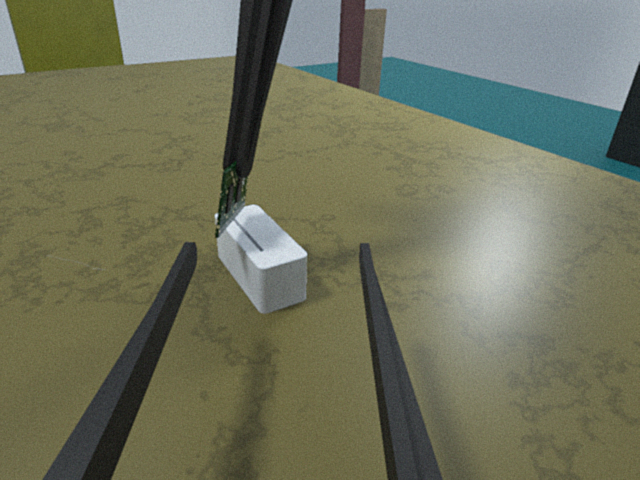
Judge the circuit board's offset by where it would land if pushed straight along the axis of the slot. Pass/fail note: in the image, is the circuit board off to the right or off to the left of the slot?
Off to the left

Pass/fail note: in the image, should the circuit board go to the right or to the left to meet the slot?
To the right

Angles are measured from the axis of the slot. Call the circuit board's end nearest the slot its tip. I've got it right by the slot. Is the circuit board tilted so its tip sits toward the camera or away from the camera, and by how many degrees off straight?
Tip toward the camera, 3.7°

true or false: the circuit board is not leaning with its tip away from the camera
true

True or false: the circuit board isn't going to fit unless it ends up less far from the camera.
False

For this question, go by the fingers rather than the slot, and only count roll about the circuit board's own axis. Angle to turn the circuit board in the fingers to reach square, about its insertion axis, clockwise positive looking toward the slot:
+13.1°

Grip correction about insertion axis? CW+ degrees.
+13.1°

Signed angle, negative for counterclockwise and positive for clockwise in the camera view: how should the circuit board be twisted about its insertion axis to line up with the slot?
-39.9°

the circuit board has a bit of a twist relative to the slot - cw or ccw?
cw

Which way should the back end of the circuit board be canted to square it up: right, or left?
It should be canted left.
